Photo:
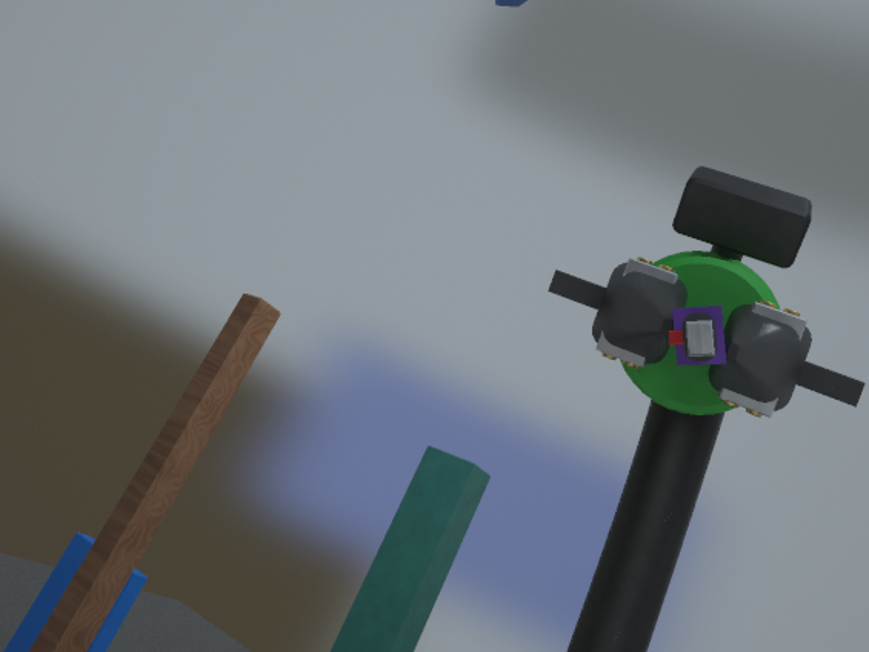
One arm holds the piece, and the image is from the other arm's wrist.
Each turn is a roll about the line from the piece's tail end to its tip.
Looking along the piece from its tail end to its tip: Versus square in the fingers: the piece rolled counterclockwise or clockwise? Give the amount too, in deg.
clockwise, 24.2°

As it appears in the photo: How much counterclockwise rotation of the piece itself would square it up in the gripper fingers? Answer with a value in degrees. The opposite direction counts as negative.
-24.2

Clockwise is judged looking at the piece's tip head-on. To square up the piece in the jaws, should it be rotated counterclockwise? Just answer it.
no

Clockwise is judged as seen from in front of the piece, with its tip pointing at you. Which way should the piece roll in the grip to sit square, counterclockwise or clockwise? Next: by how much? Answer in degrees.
clockwise, 24.2°

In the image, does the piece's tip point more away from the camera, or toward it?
toward
